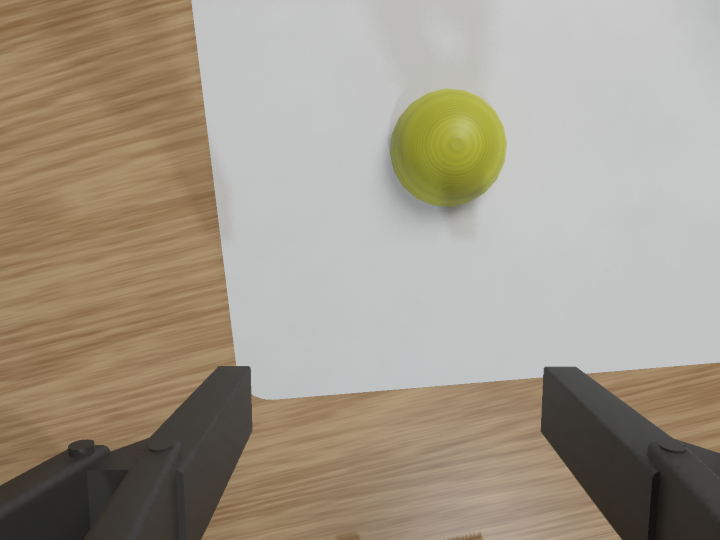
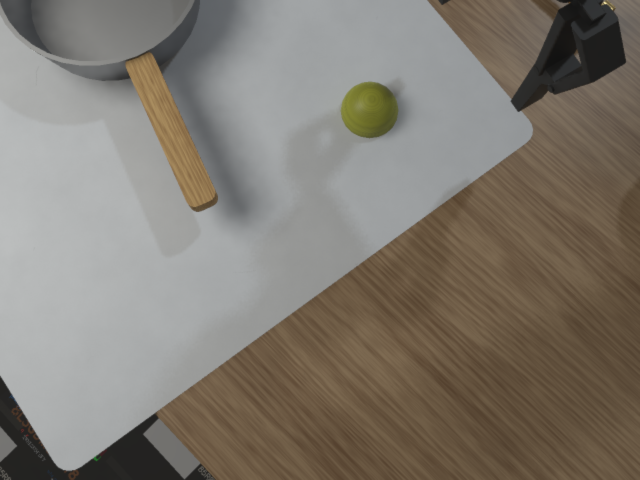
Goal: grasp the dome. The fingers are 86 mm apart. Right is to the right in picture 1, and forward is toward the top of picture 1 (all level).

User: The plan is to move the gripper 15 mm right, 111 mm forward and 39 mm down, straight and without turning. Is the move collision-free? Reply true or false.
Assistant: true

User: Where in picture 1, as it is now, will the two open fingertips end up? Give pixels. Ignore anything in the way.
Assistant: (311, 43) and (565, 43)

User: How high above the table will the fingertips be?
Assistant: 30 mm
